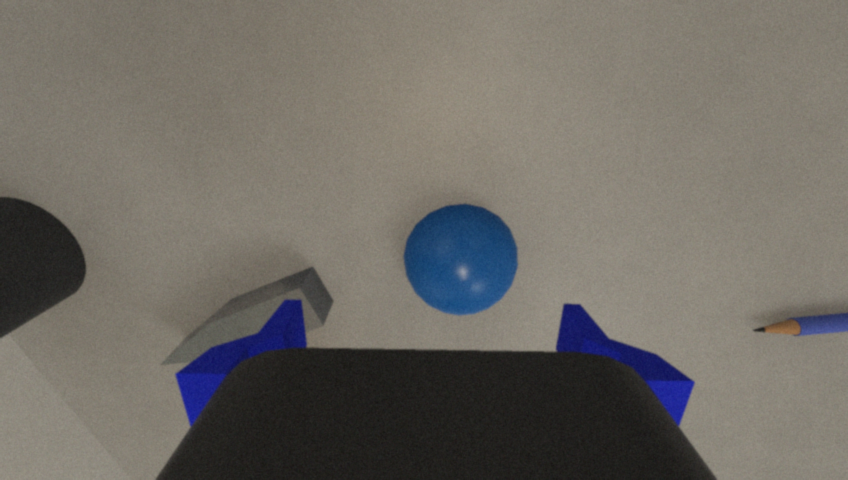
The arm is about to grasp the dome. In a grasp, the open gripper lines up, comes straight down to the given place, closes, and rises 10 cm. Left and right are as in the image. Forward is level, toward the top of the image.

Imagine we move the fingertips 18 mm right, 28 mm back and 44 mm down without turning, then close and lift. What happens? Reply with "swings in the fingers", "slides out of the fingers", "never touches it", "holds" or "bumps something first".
slides out of the fingers

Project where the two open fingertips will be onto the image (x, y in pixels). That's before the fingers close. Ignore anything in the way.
(366, 318) and (559, 321)

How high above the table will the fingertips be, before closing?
19 mm
